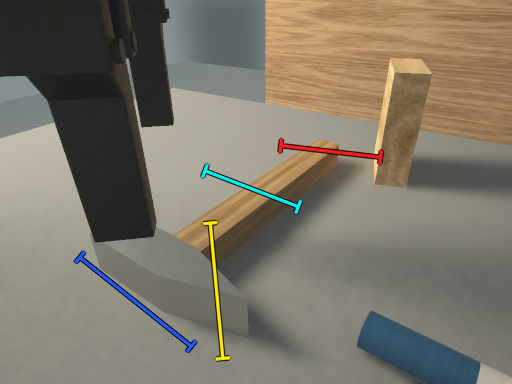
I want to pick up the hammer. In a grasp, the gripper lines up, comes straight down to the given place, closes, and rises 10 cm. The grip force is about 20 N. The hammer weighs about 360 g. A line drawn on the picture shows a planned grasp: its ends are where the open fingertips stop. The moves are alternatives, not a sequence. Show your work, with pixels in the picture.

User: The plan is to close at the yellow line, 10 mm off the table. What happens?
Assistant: Open fingertips: (210, 223) and (222, 358)
Way in: a finger hits the hammer at (206, 214).
Answer: A finger hits the hammer on the way in.

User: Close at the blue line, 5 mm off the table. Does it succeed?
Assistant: Open fingertips: (79, 257) and (191, 346)
Way in: clear.
The fingers overlap it by 19 mm from their tips.
They meet a corner or a slope.
That's too steep for friction to hold.
Answer: No
